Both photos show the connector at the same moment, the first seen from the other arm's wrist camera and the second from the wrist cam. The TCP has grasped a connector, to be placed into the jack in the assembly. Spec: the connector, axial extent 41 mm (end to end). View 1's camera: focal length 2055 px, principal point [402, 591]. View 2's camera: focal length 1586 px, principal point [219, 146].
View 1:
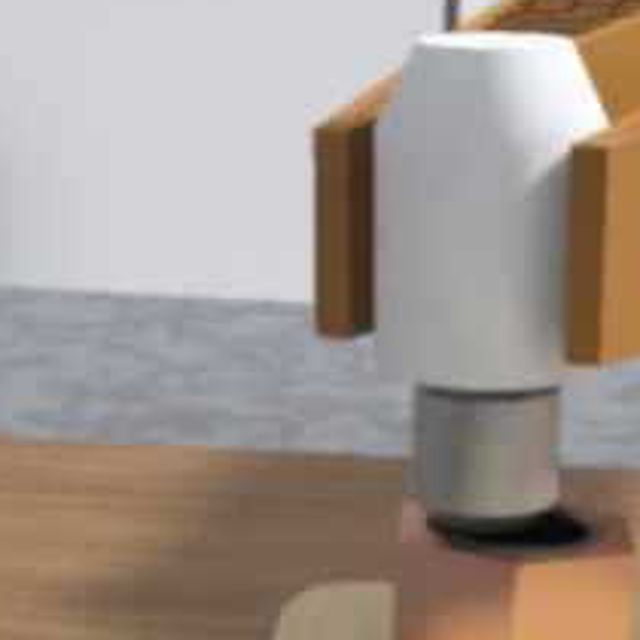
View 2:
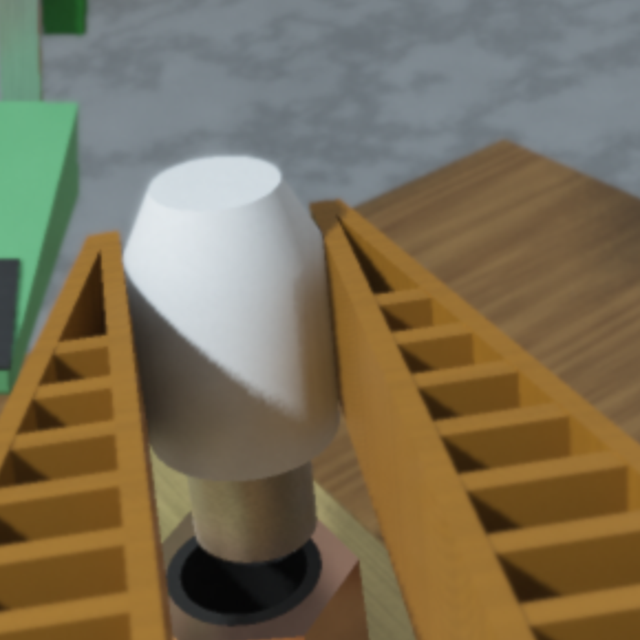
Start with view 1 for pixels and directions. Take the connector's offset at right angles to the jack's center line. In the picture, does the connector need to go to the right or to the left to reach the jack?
It needs to go to the right.
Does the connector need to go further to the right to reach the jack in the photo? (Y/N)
Y
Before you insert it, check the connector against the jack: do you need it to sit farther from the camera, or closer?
Farther
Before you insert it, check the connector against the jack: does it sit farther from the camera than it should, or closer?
Closer
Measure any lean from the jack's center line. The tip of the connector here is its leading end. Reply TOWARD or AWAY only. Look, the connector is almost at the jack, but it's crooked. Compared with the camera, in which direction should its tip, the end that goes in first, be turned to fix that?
TOWARD
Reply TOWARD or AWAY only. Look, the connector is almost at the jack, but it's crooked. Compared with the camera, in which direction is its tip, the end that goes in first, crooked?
AWAY
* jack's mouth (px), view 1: [515, 527]
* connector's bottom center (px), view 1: [484, 515]
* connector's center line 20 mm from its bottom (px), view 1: [488, 294]
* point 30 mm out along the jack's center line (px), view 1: [542, 192]
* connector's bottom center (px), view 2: [257, 538]
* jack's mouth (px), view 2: [243, 569]
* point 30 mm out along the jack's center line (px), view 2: [202, 327]
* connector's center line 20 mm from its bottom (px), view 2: [237, 374]
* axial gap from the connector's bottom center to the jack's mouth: 1.4 mm
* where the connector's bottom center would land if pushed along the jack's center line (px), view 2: [259, 548]
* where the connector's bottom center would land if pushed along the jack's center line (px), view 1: [483, 530]
